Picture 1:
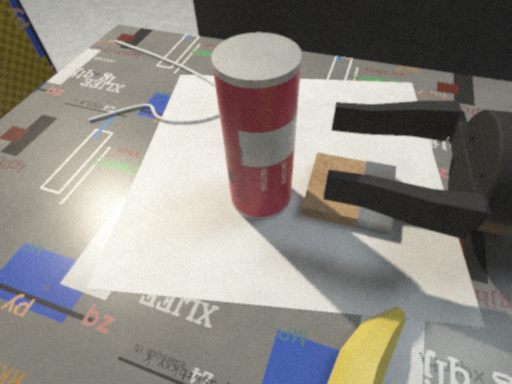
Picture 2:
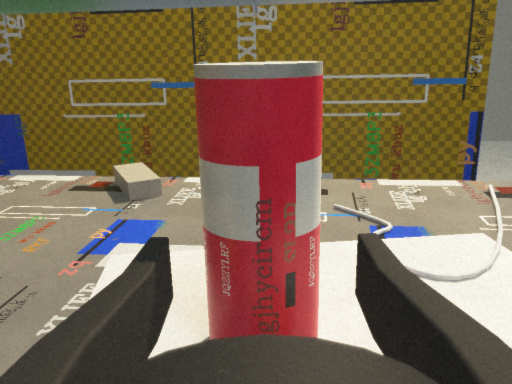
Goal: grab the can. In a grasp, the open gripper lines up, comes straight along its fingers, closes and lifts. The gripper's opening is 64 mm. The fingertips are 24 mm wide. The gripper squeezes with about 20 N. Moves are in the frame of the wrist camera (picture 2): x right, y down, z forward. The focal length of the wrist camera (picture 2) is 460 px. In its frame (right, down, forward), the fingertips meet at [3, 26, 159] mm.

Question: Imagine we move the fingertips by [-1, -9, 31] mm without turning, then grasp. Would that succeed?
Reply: No.
